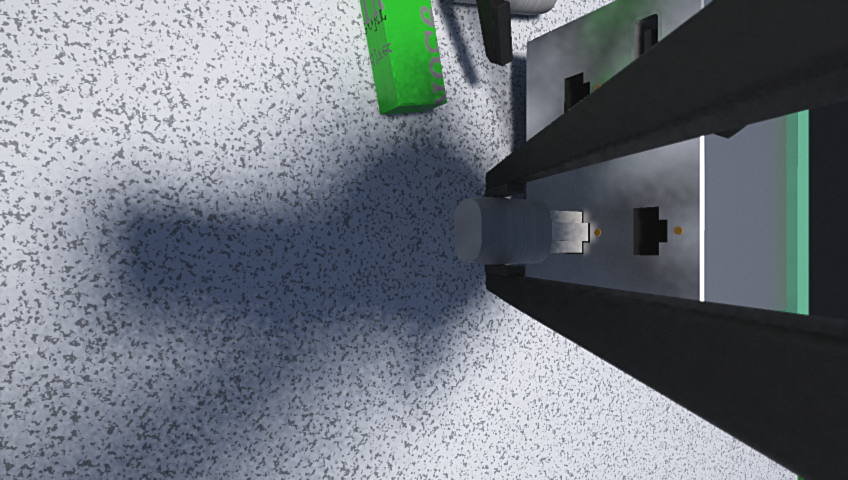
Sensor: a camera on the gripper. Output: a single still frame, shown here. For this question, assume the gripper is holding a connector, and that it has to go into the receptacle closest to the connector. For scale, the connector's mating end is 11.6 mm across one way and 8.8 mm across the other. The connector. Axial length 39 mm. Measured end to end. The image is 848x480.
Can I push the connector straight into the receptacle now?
Yes. It's lined up and straight, so slide it straight in.

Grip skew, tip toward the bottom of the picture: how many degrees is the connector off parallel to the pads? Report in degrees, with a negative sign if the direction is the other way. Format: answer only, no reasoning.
0

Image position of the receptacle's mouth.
(573, 233)

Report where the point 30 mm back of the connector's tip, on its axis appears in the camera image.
(494, 230)

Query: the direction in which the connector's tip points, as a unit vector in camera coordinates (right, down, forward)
[0.84, 0.00, 0.54]

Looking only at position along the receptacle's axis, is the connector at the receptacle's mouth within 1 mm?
Yes

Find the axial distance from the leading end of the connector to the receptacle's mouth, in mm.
0.2 mm

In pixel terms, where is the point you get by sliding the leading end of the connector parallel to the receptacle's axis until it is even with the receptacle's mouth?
(573, 232)

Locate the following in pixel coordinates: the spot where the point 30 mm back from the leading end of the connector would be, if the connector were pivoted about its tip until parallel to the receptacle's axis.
(494, 230)
